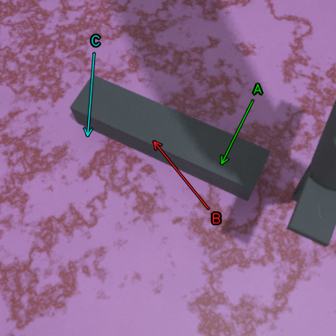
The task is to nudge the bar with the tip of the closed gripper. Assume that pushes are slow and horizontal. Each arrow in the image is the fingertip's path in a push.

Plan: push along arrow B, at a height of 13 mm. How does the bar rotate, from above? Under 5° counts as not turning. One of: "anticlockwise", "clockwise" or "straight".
straight
